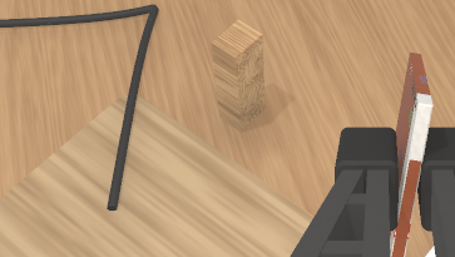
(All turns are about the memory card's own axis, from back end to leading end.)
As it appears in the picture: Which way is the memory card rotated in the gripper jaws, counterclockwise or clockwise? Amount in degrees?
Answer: clockwise, 10°
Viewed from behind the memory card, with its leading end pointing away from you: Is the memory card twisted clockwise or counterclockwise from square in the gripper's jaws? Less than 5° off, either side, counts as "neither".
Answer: clockwise
